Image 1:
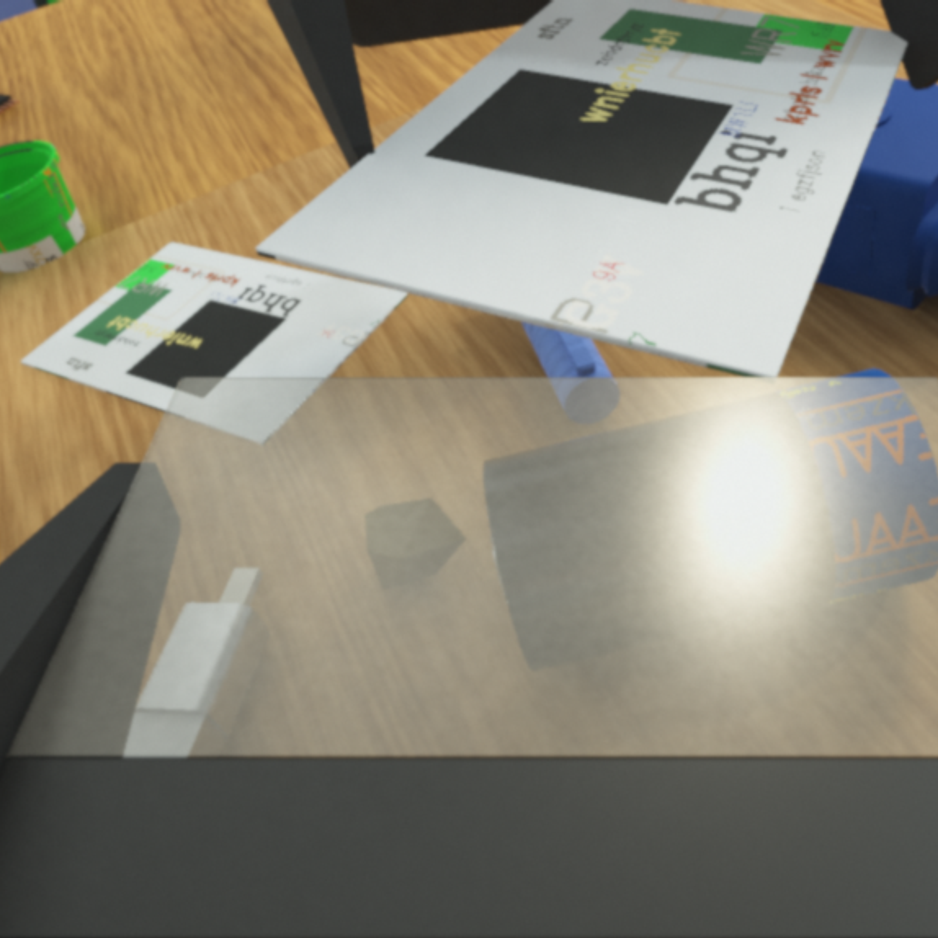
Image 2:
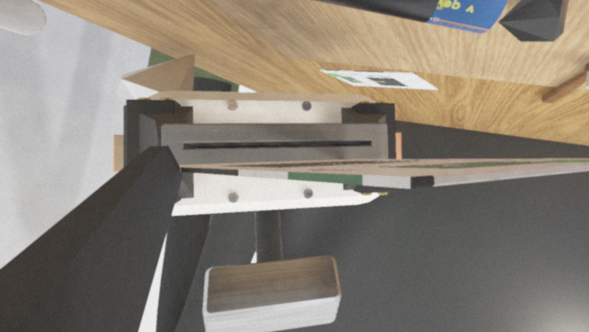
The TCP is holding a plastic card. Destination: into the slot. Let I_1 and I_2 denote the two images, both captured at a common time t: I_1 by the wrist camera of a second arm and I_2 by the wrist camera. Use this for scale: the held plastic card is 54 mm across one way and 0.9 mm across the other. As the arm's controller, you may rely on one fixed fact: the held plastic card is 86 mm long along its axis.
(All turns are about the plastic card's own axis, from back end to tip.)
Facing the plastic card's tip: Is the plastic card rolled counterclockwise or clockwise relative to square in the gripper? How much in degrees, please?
0 deg
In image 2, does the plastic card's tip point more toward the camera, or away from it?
Away
